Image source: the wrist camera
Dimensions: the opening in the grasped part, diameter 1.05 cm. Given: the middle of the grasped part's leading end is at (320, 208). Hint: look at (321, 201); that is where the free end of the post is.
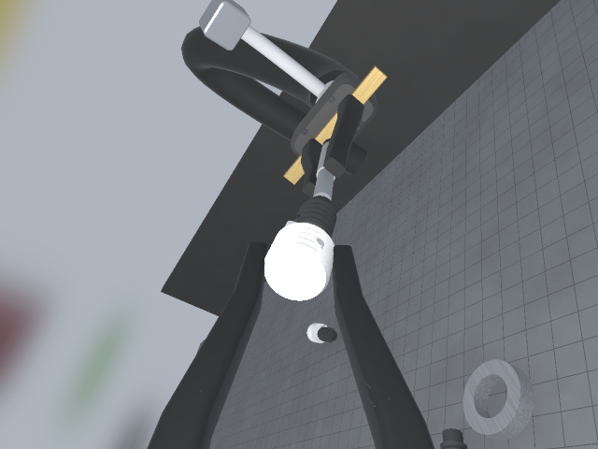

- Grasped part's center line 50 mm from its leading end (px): (300, 260)
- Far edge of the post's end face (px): (320, 209)
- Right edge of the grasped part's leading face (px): (334, 211)
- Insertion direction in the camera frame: [0.11, -0.44, 0.89]
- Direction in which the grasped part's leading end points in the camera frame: [0.21, -0.47, 0.86]
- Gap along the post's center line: 9.2 mm
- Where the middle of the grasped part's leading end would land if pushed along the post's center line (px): (321, 201)
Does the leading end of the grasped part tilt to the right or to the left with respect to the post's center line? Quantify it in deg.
Right, 5°
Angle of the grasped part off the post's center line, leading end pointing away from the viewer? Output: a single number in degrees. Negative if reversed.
-3
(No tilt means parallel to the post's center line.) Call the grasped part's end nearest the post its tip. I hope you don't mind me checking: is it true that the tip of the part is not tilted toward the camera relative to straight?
No
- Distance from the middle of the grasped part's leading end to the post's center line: 0.1 mm
